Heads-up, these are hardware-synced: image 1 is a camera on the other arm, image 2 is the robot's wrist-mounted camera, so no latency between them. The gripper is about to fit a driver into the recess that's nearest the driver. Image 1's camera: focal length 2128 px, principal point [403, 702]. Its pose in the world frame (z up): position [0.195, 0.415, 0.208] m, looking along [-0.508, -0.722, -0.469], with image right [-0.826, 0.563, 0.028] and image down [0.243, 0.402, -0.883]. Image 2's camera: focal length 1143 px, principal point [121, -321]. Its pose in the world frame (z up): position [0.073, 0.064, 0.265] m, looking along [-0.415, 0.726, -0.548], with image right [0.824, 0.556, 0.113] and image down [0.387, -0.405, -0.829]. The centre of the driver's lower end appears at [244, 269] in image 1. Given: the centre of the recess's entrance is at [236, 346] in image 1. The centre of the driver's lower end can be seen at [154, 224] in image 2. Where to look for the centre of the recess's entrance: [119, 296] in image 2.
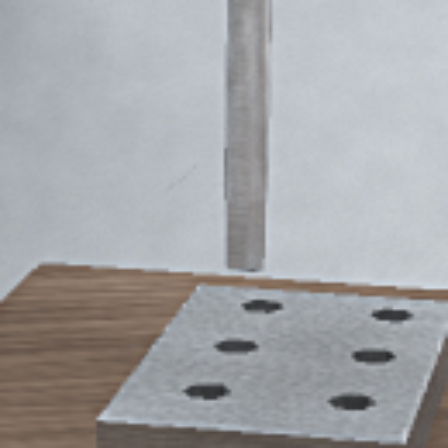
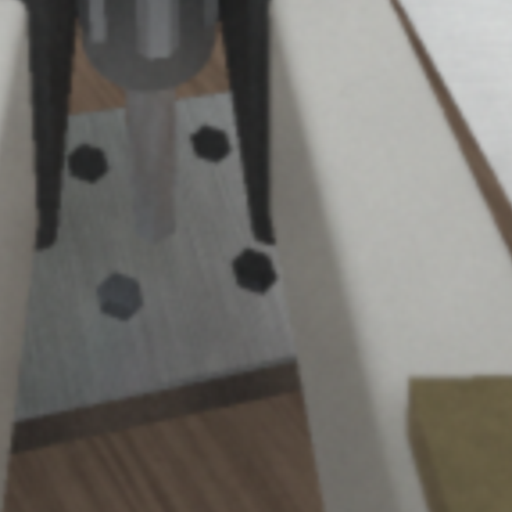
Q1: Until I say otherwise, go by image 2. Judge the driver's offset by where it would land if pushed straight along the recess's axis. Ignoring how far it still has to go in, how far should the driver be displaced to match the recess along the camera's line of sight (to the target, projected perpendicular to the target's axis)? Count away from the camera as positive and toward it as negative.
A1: -3.7 mm
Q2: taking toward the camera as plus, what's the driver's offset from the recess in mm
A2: -3.7 mm
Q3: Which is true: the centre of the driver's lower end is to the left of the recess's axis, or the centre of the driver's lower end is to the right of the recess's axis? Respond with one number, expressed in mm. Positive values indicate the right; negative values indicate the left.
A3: +2.5
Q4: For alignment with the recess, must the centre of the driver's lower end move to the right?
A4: no
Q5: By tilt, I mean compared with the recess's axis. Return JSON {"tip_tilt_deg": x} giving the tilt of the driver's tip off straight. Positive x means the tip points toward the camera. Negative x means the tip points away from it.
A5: {"tip_tilt_deg": -4.1}
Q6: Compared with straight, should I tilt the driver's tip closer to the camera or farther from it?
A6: Closer to the camera.
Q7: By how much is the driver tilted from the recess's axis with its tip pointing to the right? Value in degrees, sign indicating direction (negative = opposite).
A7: +7.7
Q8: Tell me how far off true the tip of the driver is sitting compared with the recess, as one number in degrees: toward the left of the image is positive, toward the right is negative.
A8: -7.7°
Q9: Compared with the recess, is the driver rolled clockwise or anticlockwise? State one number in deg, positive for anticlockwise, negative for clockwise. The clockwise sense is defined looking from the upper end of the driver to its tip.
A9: -13.6
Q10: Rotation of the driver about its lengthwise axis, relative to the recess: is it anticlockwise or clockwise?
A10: clockwise
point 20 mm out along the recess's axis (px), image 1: [235, 215]
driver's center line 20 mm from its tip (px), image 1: [247, 128]
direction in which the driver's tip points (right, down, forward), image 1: [-0.04, 0.94, 0.33]
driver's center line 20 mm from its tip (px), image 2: [151, 139]
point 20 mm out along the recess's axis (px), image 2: [136, 214]
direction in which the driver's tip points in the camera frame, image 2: [0.03, 0.81, 0.58]
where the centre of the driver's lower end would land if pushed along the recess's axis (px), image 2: [142, 276]
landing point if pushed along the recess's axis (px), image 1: [245, 355]
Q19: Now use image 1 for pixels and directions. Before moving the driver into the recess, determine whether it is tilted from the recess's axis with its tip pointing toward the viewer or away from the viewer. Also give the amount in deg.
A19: 8.5° toward
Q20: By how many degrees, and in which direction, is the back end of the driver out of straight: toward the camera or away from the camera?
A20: 8.5°, away from the camera
